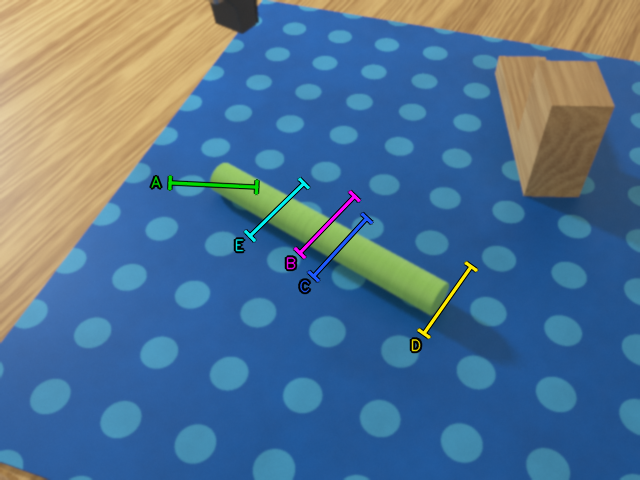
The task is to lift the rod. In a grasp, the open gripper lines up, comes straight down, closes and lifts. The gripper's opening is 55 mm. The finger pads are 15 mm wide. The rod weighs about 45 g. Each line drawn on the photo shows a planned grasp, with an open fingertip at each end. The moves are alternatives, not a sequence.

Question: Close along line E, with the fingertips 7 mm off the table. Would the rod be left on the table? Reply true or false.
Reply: false

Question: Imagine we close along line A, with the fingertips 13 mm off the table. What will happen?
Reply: A finger hits the rod on the way in.

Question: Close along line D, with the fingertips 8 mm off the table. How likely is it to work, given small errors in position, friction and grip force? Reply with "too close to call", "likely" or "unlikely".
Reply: likely

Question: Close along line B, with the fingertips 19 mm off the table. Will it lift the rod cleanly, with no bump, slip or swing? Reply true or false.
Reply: false
